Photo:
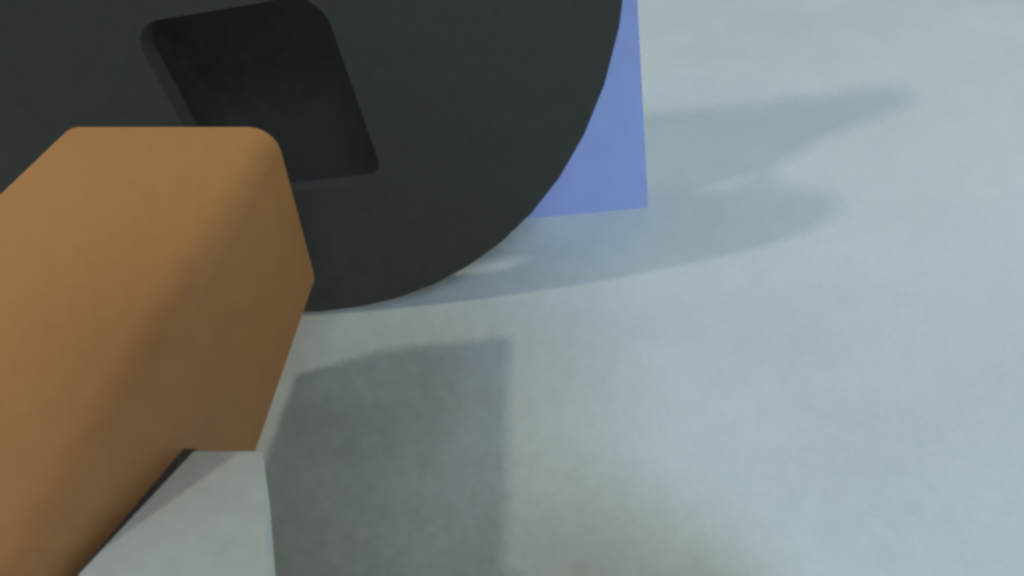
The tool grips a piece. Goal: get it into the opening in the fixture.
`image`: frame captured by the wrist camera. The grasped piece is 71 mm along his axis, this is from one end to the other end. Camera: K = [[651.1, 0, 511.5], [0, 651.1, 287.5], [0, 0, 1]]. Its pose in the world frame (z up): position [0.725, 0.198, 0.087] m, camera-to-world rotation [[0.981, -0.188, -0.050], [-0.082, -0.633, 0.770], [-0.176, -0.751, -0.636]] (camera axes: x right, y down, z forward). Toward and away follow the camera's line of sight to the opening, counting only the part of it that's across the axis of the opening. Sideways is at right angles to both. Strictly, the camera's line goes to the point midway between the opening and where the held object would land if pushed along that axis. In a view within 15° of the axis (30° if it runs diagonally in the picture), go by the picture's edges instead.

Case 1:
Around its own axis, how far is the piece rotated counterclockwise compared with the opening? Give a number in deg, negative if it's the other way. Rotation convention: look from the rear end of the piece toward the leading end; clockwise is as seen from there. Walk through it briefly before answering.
Across its leading end, its midline runs from x=99, y=217 to x=298, y=217
Matched to the opening, that would run from x=108, y=231 to x=293, y=202
So it's rolled about 10° clockwise
Answer: -10

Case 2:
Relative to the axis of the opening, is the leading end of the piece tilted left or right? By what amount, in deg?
left, 4°

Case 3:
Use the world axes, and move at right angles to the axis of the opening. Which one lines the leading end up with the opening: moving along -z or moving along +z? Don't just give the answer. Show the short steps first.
Move right ≈ -2.6 mm, along [0.56, -0.11, -0.82]
Move farther from the camera ≈ -6.9 mm, along [-0.81, 0.15, -0.57]
z: -2.6 × -0.82 + -6.9 × -0.57 = 6.1 mm
Answer: +z

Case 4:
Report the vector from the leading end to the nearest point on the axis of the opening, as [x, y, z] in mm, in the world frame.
[4.1, -0.8, 6.1]

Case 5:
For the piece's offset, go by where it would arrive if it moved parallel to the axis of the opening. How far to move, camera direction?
6.9 mm toward the camera.

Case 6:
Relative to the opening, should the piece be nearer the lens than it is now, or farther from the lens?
Nearer

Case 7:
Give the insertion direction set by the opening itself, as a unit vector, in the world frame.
[0.18, 0.98, 0.00]

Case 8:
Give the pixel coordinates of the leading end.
x=199, y=217

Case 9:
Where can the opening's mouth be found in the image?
x=265, y=108

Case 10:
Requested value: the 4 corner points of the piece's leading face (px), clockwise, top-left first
x=53, y=126, x=274, y=126, x=318, y=291, x=137, y=291

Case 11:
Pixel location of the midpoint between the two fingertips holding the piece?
x=37, y=472

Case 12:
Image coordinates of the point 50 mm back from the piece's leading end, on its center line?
x=4, y=535

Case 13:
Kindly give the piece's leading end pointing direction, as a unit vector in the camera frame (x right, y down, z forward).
[0.00, -0.67, 0.75]

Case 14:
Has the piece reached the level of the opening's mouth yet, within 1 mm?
no

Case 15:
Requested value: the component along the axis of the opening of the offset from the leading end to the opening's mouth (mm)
22.4 mm

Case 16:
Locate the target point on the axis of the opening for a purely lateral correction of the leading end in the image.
x=205, y=179

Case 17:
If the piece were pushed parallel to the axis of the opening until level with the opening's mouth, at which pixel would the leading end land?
x=258, y=143
